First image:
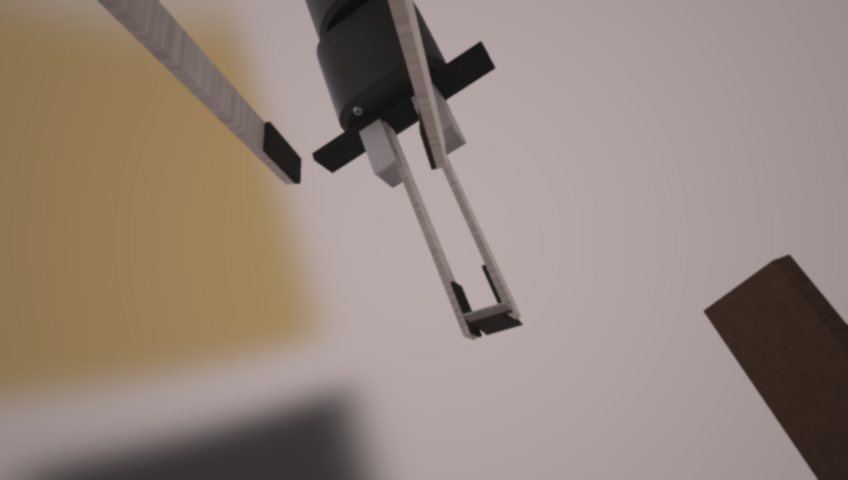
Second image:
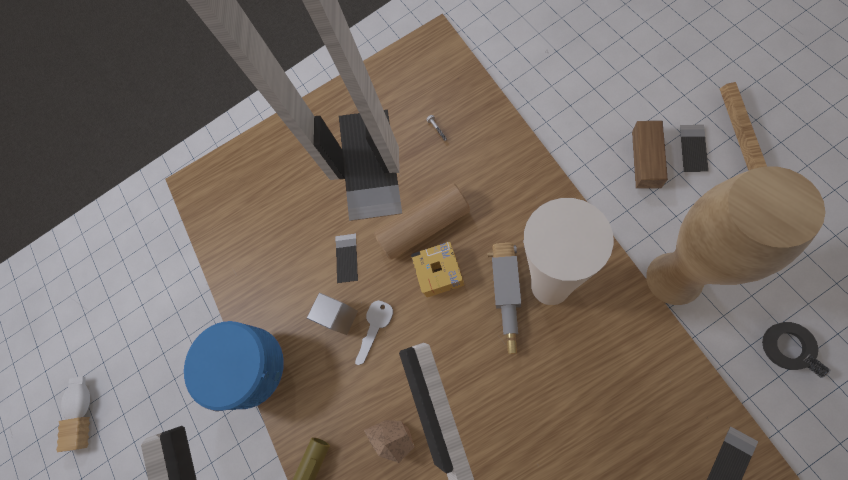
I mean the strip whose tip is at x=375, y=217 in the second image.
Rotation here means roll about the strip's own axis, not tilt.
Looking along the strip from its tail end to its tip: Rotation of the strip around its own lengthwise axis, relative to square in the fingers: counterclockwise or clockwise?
counterclockwise

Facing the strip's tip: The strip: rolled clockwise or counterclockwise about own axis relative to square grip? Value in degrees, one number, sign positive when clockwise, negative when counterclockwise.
8

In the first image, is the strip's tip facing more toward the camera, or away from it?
toward

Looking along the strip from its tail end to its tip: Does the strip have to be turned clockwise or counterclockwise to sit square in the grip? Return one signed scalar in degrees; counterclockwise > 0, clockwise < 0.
-8

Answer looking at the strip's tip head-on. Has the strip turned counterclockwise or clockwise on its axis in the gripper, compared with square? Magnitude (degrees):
clockwise, 8 deg
